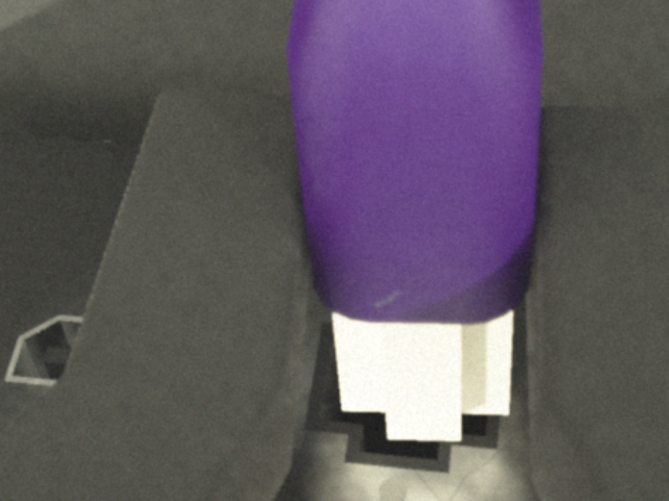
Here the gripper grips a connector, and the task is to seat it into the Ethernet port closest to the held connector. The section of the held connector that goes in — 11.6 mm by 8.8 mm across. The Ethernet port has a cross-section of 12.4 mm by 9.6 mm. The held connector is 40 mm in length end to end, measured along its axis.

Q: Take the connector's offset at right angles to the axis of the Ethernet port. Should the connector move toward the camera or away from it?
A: away

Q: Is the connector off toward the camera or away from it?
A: toward

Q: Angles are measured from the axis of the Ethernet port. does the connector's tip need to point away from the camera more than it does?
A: yes

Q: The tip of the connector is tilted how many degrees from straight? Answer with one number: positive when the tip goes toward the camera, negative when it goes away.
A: +6.1°

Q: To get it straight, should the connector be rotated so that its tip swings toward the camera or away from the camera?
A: Away from the camera

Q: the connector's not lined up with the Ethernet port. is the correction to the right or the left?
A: to the left

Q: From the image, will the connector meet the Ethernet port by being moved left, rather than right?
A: Yes

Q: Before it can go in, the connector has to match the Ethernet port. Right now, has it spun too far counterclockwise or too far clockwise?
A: counterclockwise

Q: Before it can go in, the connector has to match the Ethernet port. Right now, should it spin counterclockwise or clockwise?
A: clockwise
